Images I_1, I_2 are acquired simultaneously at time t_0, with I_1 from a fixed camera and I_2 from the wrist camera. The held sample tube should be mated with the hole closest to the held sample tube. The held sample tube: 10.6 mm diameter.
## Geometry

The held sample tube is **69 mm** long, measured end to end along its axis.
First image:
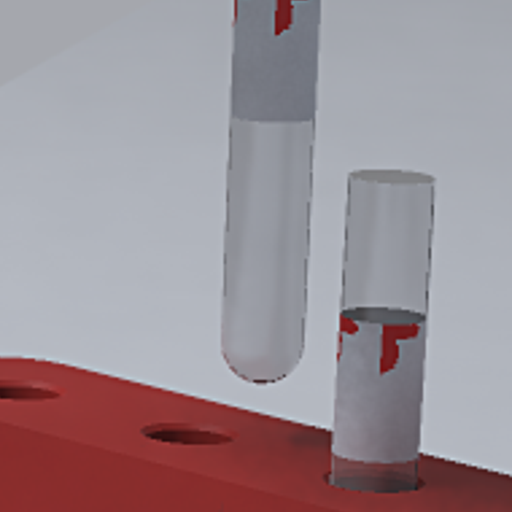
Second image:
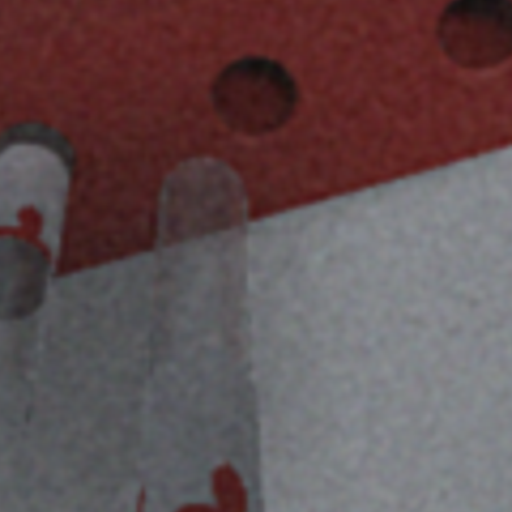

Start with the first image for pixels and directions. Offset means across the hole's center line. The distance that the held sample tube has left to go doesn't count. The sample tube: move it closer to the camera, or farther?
Farther
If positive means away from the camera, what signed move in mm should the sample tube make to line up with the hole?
+3.0 mm
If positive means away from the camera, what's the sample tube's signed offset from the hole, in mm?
-3.0 mm
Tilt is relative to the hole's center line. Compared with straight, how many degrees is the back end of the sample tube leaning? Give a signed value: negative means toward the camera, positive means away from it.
-2°
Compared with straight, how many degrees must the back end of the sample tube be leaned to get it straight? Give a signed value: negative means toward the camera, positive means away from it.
+2°
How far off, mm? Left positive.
-8.6 mm
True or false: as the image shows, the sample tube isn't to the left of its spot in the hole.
True
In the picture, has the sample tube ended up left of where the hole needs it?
No
